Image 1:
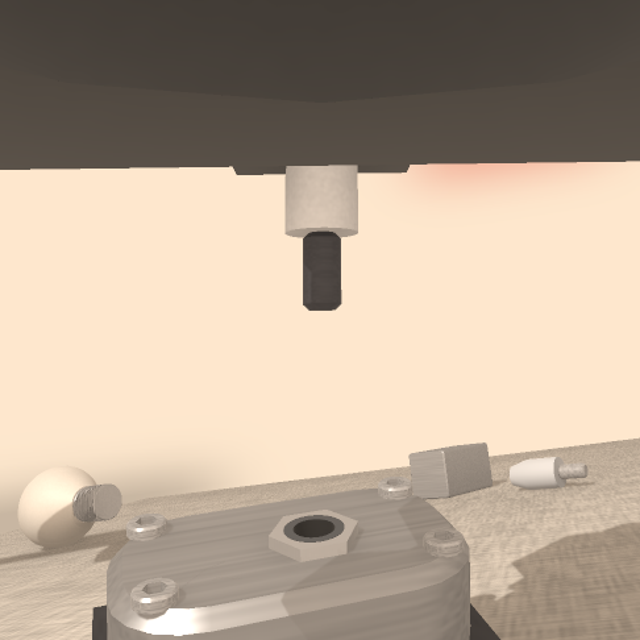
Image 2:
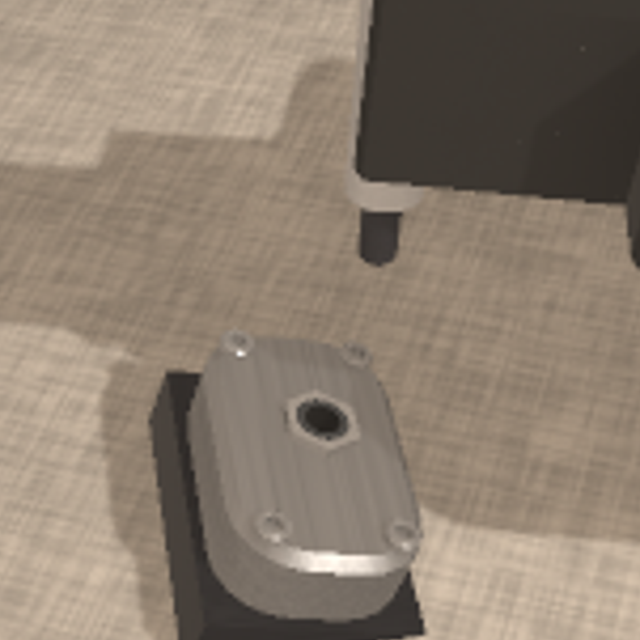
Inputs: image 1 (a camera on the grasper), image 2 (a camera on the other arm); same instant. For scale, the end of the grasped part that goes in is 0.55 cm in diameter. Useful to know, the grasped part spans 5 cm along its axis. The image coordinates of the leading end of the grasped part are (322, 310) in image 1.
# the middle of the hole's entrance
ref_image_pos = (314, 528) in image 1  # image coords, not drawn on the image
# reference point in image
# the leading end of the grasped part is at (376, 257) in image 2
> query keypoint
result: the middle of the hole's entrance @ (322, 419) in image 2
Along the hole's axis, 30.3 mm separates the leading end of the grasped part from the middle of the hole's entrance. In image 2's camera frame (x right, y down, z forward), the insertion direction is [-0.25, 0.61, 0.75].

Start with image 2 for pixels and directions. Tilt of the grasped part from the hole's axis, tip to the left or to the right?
Right
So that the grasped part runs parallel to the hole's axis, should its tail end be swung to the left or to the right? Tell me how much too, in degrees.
14° right
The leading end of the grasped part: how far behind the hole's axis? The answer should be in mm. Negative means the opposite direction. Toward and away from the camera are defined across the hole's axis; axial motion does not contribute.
1.1
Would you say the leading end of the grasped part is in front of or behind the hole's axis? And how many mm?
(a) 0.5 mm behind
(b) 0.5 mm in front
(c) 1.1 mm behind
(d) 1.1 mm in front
c
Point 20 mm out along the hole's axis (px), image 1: (312, 386)
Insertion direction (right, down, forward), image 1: [0.01, 1.00, 0.01]
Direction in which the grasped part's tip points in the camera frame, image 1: [0.03, 0.97, -0.23]
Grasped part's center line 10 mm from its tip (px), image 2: (383, 195)
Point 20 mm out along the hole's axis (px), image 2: (364, 322)
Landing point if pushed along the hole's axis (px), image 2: (312, 410)
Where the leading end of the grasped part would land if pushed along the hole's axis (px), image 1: (324, 522)
